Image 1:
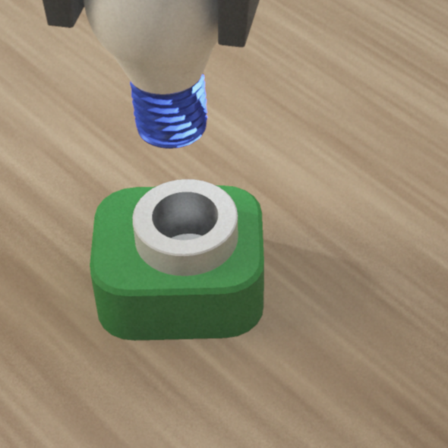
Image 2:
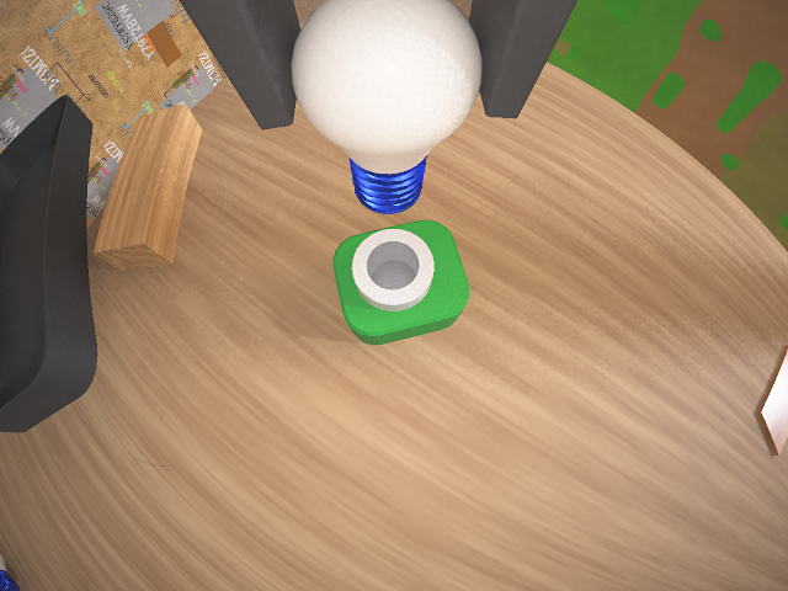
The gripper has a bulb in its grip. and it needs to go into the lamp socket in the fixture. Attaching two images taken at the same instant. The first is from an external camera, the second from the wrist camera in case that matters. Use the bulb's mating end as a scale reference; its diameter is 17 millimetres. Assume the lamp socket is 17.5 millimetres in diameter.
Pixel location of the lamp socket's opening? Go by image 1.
(185, 215)

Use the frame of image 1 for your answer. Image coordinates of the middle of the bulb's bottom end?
(172, 126)

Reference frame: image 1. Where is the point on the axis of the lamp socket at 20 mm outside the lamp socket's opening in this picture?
(181, 160)

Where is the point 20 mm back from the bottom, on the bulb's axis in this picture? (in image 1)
(164, 58)

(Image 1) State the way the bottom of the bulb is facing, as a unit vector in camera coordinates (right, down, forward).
[0.00, 0.69, 0.73]

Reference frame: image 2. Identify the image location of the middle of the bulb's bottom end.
(388, 186)

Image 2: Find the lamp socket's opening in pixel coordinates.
(392, 264)

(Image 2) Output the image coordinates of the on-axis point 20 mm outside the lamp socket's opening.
(391, 238)

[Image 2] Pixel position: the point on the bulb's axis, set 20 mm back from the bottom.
(387, 131)

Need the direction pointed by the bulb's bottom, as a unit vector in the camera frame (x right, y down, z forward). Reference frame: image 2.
[-0.01, 0.29, 0.96]

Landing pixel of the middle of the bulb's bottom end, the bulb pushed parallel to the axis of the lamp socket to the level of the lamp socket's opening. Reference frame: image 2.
(392, 248)

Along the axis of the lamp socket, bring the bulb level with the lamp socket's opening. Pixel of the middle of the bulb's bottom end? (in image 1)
(180, 231)

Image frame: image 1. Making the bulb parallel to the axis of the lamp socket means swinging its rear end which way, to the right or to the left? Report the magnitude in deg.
right, 1°

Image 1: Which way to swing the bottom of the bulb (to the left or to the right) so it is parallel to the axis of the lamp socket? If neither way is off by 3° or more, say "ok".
ok

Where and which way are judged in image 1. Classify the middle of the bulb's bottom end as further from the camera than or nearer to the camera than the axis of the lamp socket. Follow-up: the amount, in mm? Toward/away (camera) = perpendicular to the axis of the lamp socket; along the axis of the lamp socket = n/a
nearer, 5.7 mm
